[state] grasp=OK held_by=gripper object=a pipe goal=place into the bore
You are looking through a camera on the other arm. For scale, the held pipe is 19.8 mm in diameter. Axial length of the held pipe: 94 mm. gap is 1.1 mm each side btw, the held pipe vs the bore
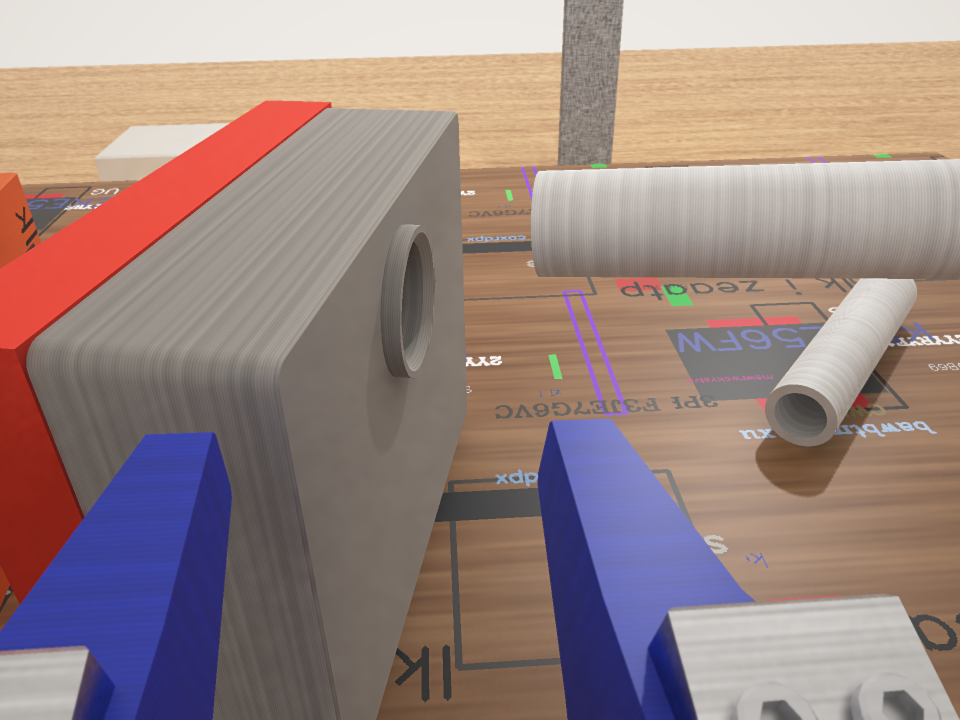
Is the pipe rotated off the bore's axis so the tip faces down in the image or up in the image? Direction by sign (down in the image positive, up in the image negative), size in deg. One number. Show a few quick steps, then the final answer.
Tip at (540, 224)
50 mm back along its center line: (824, 221)
If it were straight, that would be at (817, 237)
The difference has a component of 14.7 px up in the image
At about 5.75 px/mm, that's 14.7 / 5.75 = 2.6 mm
Its back end leans asin(2.6 / 50) = 3° that way, so its tip points down in the image
Answer: 3
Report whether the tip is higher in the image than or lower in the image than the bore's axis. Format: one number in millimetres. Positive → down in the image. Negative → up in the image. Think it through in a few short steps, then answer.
Tip at (540, 224), bore at (419, 302)
Gap along the axis ≈ 20.6 mm
Pushed straight in, it lands at (433, 219)
Its miss has a component of 83.3 px up in the image
Scale that way ≈ 5.35 px/mm
Offset = 83.3 / 5.35 = 15.6 mm
Answer: -15.6
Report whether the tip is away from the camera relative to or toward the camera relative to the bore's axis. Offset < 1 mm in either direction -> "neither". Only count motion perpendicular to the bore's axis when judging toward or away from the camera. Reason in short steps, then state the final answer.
Tip at (540, 224), bore at (419, 302)
Gap along the axis ≈ 20.6 mm
Pushed straight in, it lands at (433, 219)
Its miss has a component of 10.9 px away from the camera
Scale that way ≈ 1.15 px/mm
Offset = 10.9 / 1.15 = 9.5 mm
Answer: away
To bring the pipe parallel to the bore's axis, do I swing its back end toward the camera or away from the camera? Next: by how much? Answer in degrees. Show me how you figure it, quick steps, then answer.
Tip at (540, 224)
50 mm back along its center line: (824, 221)
If it were straight, that would be at (817, 237)
The difference has a component of 7.7 px toward the camera
At about 1.64 px/mm, that's 7.7 / 1.64 = 4.7 mm
Its back end leans asin(4.7 / 50) = 5° that way, so its tip points away from the camera
Answer: away, 5°
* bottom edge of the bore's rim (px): (416, 361)
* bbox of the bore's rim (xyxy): [404, 242, 431, 361]
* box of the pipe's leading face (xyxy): [530, 171, 548, 276]
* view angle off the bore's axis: 77°
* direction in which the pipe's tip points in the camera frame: [-0.97, -0.03, 0.24]
